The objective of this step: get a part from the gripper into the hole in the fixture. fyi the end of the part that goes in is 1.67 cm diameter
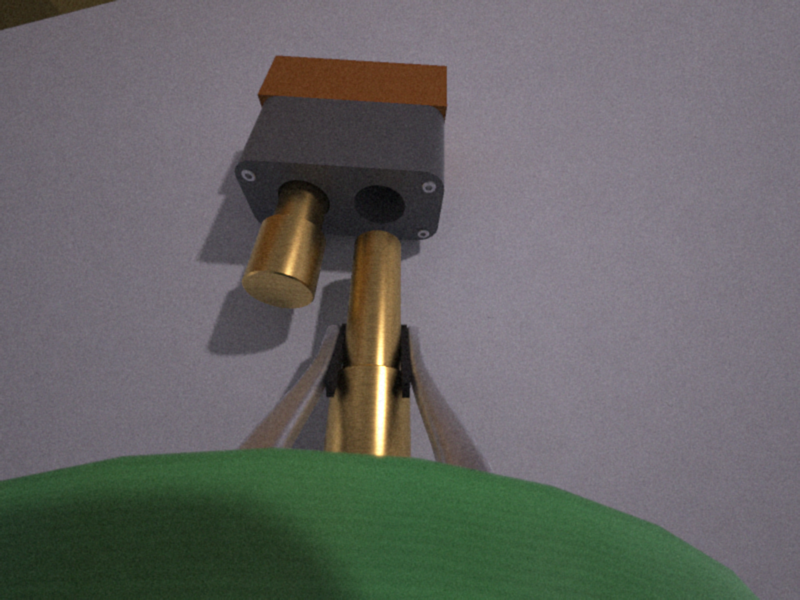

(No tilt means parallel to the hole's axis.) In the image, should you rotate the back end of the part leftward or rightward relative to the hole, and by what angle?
Leftward, 3°
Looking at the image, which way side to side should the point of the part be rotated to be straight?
Right
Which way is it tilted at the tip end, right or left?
left
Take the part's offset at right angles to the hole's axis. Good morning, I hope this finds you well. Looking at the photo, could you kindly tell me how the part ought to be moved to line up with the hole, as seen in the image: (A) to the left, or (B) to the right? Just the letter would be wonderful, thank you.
A
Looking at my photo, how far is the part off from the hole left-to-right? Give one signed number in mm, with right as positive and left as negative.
+1.1 mm
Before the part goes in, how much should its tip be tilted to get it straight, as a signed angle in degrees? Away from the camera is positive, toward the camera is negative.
-3°
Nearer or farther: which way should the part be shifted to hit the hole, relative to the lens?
Nearer
